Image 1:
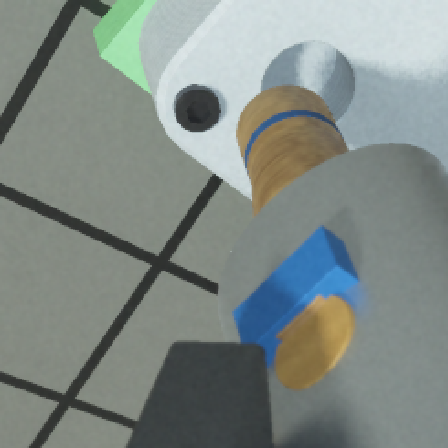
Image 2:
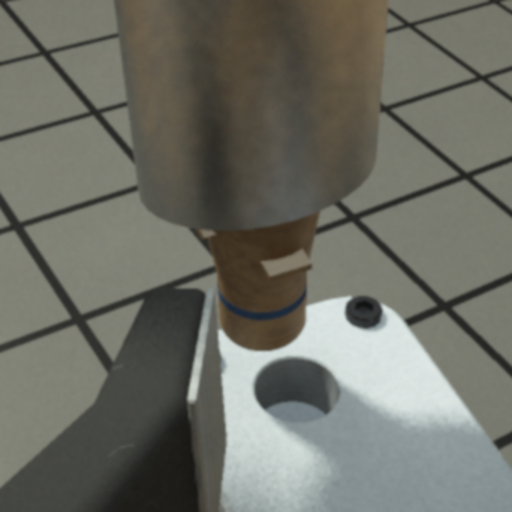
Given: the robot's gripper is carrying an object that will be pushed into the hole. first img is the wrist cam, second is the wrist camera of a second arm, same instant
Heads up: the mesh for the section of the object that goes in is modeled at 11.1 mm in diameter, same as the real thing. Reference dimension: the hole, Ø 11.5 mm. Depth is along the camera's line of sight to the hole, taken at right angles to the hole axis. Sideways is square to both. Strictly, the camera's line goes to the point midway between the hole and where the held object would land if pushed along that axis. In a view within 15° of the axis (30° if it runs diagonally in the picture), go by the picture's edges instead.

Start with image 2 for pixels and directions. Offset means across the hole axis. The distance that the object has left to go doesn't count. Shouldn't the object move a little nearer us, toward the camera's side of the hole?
Yes

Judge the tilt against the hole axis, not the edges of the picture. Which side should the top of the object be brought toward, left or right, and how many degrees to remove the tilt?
Right, 2°

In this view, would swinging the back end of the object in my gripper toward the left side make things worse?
Yes

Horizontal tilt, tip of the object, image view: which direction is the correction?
Left

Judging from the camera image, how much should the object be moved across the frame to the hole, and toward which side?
5.0 mm toward the right

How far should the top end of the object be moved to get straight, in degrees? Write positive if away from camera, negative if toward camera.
+3°
